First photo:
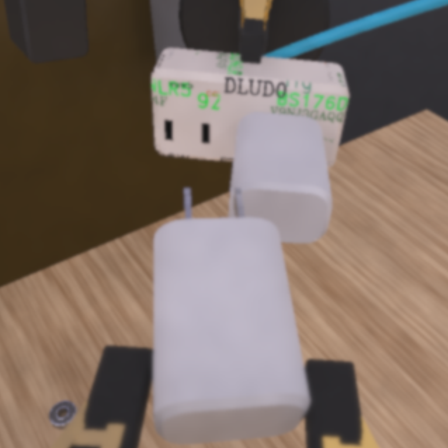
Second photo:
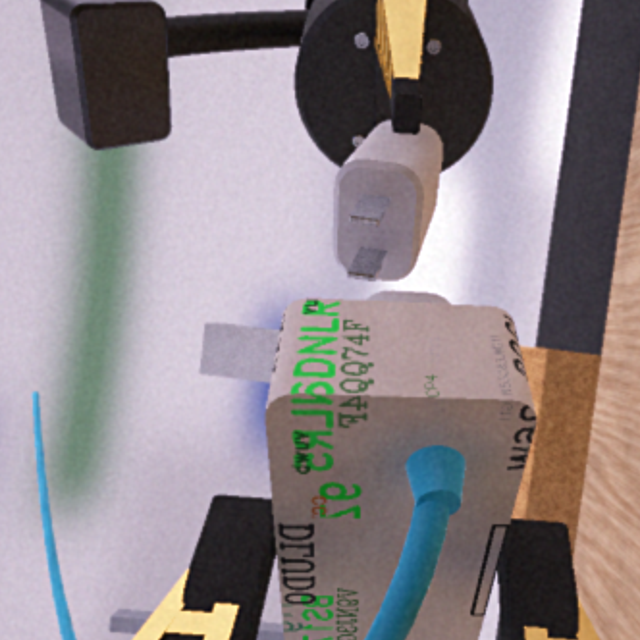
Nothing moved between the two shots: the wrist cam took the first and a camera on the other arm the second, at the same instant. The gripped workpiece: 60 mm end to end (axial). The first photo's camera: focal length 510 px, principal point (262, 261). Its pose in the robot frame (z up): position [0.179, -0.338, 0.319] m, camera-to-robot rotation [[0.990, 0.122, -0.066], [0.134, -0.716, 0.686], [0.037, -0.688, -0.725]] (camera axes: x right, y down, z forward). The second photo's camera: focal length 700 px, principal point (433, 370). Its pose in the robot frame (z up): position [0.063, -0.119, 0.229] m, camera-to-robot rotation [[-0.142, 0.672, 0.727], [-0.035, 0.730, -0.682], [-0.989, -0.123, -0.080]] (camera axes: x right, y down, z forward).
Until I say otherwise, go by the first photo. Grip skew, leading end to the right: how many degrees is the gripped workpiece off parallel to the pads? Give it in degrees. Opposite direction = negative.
-9

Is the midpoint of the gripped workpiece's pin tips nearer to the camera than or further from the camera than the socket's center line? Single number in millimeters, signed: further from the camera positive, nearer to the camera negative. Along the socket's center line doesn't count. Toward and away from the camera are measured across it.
-12

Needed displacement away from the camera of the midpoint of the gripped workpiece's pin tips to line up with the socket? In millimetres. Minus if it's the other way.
12

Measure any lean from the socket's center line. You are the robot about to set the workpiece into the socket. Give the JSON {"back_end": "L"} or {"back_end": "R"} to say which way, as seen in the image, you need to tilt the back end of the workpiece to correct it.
{"back_end": "L"}

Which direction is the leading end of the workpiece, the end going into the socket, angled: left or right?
left

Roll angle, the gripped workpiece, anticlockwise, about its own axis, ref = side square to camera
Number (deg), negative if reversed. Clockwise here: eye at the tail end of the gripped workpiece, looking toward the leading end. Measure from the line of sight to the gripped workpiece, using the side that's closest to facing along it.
-5

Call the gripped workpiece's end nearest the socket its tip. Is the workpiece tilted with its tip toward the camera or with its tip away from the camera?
It's tilted 9° with its tip toward the camera.

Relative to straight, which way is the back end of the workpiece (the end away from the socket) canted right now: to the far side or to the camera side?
Far side
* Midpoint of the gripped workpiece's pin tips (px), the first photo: (212, 195)
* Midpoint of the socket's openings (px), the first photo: (187, 131)
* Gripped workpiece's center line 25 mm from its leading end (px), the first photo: (219, 274)
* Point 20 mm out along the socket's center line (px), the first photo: (179, 162)
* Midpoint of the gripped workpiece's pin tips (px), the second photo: (362, 250)
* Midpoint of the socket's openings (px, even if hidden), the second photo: (427, 360)
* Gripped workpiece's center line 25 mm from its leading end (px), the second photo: (382, 212)
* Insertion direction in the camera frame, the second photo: [0.06, 0.65, -0.75]
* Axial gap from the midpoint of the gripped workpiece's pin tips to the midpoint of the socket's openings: 51 mm
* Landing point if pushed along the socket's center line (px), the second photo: (355, 420)
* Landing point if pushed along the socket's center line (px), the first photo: (225, 107)
